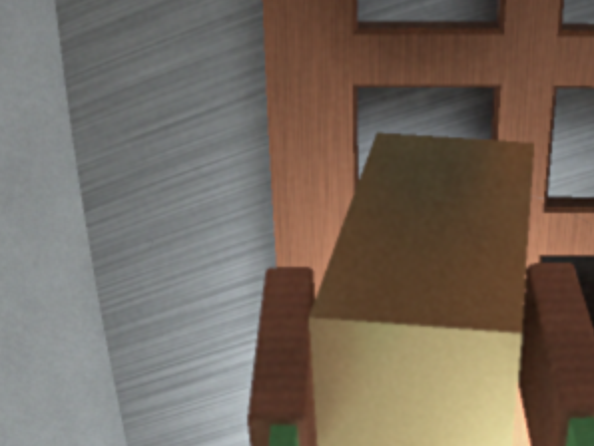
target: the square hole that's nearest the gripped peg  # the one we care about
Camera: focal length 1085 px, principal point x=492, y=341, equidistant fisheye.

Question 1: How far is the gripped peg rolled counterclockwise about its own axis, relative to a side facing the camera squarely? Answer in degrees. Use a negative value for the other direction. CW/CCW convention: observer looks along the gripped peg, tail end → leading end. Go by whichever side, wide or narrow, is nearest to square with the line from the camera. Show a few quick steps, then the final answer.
Across its leading end, its midline runs from x=376, y=201 to x=529, y=212
Square to the camera, that would run from x=377, y=192 to x=527, y=221
So it's rolled about 8° counterclockwise
Final answer: 8
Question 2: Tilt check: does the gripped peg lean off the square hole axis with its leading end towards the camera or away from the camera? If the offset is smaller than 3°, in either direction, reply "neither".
neither
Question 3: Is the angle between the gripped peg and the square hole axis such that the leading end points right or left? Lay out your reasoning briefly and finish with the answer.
Leading end at x=452, y=206
50 mm back along its center line: x=420, y=371
If it were straight, that would be at x=478, y=374
The difference has a component of 56.7 px left
At about 6.98 px/mm, that's 56.7 / 6.98 = 8.1 mm
Its tail end leans asin(8.1 / 50) = 9° that way, so its leading end points right
Final answer: right
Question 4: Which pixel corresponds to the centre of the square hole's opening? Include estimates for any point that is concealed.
x=425, y=151
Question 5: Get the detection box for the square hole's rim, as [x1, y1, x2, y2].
[357, 89, 496, 210]
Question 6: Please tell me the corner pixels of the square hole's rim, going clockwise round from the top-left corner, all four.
x=357, y=89, x=496, y=89, x=489, y=209, x=358, y=210
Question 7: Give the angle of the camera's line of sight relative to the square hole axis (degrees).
26°
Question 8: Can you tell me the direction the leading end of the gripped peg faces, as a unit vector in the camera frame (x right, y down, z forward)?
[0.06, -0.58, 0.81]
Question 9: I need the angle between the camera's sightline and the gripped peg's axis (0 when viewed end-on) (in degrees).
29°
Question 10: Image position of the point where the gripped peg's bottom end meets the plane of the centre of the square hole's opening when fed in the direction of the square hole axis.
x=441, y=134
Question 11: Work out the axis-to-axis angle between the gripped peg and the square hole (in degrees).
9°
